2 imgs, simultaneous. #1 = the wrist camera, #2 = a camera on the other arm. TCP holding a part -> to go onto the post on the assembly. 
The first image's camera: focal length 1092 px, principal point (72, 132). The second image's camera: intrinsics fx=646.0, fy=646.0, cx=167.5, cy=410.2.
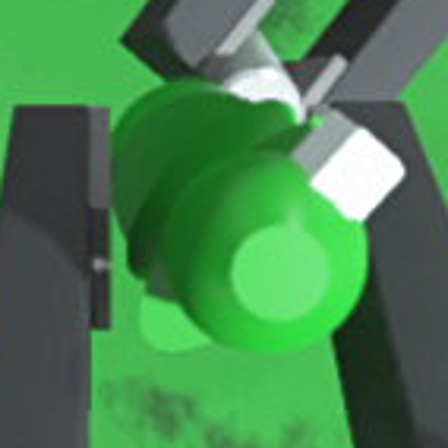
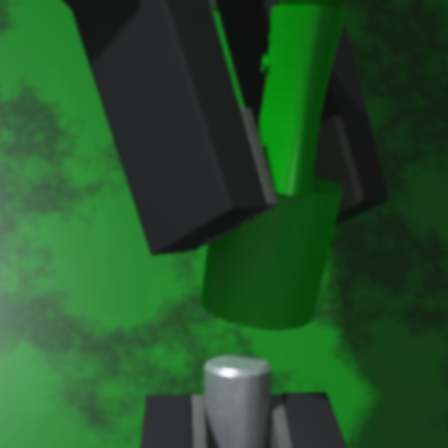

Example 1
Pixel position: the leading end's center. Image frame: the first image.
(188, 163)

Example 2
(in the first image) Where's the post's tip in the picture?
(256, 113)

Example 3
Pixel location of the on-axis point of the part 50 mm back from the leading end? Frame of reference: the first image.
(251, 238)

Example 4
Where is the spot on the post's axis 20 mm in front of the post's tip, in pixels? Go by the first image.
(279, 162)

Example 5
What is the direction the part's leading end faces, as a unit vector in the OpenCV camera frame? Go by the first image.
[0.00, -0.10, 1.00]

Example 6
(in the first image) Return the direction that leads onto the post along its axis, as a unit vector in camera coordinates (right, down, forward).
[0.03, -0.31, 0.95]

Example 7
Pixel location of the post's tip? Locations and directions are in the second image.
(237, 362)

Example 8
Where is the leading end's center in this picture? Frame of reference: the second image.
(256, 308)

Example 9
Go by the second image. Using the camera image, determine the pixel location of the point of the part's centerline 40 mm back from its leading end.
(297, 72)

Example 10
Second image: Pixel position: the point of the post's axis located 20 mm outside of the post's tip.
(239, 248)

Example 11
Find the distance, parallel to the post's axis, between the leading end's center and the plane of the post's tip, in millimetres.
7.9 mm

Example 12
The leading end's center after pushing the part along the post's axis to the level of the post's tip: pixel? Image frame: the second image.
(255, 348)

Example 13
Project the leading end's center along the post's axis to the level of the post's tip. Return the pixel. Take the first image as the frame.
(184, 144)

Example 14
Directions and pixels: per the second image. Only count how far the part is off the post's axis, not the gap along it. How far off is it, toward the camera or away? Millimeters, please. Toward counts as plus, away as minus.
-10.2 mm

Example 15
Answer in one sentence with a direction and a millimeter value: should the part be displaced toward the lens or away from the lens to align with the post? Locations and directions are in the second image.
It should be displaced 10.2 mm toward the lens.

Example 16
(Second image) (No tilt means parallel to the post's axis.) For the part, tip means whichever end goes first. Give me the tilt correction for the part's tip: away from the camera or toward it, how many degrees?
Toward the camera, 10°

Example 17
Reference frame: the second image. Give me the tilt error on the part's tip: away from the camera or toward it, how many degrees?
Away from the camera, 10°

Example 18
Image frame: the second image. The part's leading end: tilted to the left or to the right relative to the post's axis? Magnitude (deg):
left, 8 deg

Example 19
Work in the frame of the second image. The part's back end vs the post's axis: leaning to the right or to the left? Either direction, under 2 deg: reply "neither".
right

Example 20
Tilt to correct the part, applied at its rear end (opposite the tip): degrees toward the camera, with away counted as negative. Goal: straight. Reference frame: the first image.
-11°

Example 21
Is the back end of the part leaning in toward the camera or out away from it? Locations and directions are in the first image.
toward
